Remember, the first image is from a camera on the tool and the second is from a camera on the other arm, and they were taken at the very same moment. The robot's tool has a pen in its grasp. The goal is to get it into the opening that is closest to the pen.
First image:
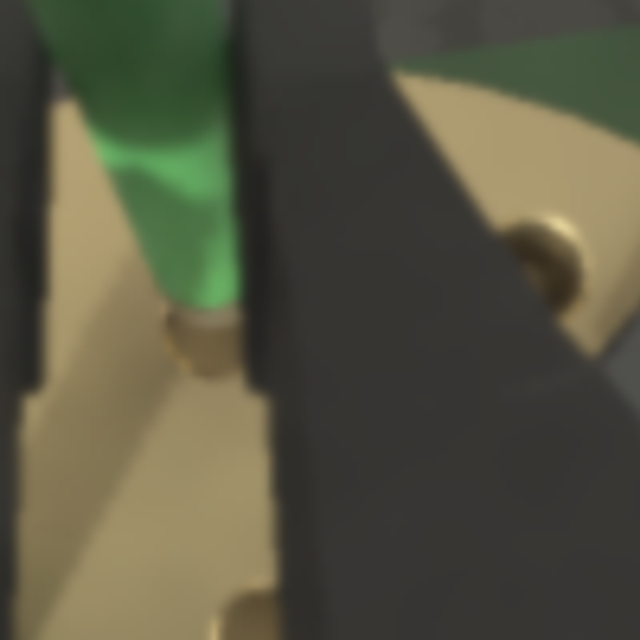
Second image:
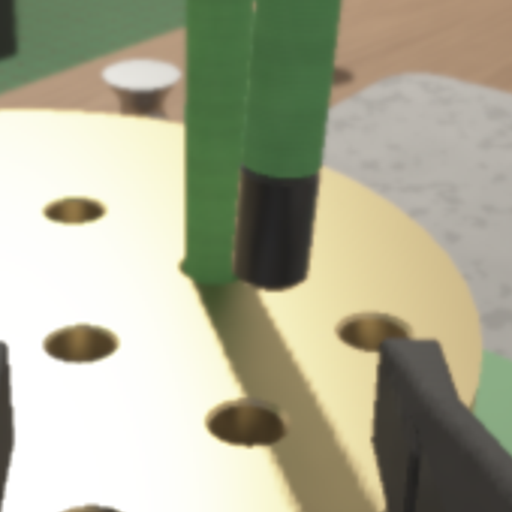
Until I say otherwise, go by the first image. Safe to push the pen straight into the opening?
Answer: No. Tilt the pen's top 4° right, pivoting on its bottom. Move the pen 1.5 mm right and 1.2 mm down in the image. Then push it straight in.
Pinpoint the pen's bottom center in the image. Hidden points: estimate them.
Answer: (211, 275)
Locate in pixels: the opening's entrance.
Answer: (219, 320)
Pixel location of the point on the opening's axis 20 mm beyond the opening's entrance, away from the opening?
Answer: (228, 291)
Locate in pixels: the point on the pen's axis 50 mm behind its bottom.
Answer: (181, 175)
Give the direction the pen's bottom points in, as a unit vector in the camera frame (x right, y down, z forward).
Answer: [0.07, 0.20, 0.98]
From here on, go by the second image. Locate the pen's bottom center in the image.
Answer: (269, 278)
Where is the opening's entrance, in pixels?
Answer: (247, 422)
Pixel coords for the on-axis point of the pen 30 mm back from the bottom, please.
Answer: (295, 29)
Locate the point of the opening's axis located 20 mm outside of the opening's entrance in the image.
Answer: (252, 287)
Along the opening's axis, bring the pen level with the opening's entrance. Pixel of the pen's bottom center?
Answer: (262, 422)
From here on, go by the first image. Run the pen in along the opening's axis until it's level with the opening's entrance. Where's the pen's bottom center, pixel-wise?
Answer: (203, 307)
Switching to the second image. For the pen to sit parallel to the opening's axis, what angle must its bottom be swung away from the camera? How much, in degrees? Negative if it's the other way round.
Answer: 3
